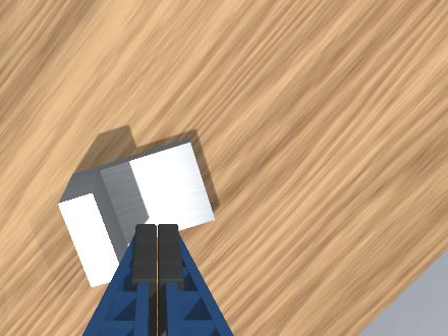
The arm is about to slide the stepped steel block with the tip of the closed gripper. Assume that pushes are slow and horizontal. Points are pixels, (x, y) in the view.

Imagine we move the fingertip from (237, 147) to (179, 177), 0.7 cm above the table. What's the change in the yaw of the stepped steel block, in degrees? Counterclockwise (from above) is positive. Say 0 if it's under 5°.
0
